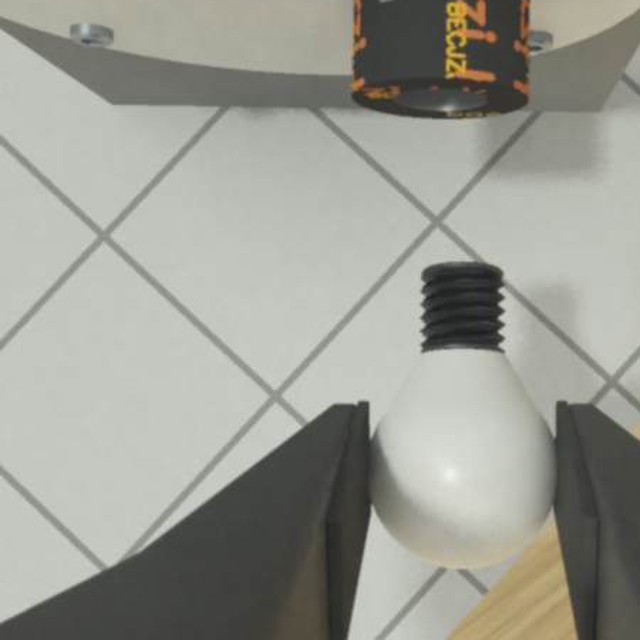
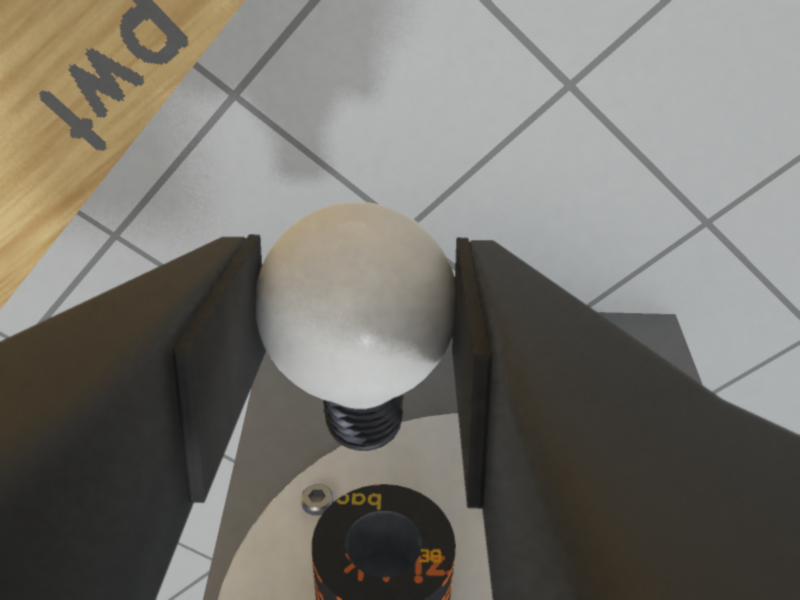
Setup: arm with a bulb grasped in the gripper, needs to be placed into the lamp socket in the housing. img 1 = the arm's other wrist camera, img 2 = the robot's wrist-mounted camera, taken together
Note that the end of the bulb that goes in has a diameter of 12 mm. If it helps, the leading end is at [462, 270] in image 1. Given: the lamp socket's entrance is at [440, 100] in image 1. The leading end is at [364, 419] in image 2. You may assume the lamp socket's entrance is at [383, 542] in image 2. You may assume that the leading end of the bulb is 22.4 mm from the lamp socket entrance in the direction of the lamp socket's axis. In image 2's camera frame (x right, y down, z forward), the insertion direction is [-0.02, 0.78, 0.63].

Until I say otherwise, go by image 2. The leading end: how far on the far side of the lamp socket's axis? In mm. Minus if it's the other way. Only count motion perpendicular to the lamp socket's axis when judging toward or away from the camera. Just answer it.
6.9
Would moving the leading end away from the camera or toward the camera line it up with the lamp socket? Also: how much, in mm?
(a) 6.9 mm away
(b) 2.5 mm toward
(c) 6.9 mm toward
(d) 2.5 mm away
c
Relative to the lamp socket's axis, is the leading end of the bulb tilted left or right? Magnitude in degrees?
Right, 1°
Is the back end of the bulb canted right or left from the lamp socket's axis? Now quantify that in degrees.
Left, 1°
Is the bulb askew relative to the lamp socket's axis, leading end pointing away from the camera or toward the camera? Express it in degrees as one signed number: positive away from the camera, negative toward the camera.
9
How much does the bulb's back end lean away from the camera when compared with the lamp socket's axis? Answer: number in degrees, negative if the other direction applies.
-9
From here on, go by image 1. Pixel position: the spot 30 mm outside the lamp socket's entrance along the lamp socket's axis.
[436, 324]
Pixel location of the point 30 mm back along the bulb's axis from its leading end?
[462, 491]
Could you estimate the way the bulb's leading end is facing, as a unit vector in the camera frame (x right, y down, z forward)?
[0.00, -0.97, 0.23]
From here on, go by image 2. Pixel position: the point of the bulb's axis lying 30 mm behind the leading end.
[356, 288]
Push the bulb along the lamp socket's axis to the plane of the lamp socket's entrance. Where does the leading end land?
[365, 507]
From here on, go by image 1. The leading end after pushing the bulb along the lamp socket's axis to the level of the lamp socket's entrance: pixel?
[465, 111]
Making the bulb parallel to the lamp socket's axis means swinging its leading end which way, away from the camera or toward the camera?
Toward
